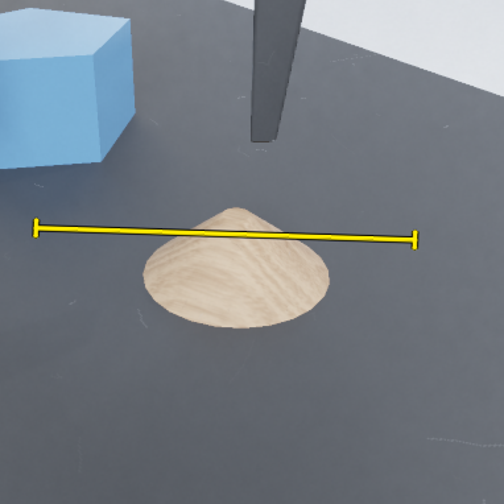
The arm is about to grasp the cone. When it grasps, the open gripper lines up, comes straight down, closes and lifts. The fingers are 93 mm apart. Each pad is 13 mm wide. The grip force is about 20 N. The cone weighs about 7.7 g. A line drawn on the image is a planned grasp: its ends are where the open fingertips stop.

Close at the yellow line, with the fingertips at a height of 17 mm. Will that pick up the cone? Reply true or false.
false
